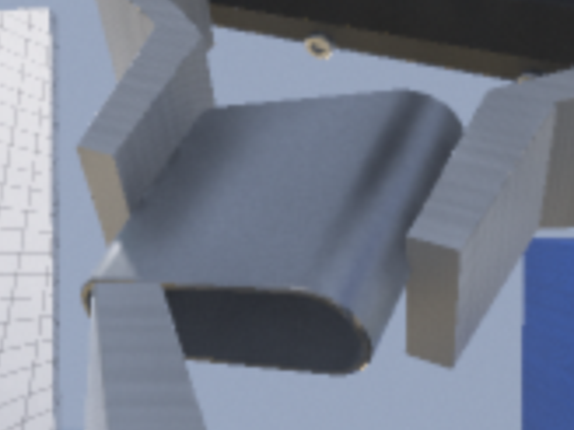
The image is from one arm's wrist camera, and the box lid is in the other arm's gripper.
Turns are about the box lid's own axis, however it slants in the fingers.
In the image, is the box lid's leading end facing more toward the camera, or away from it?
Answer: Toward
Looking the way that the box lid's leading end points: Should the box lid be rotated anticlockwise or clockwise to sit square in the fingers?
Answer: Anticlockwise
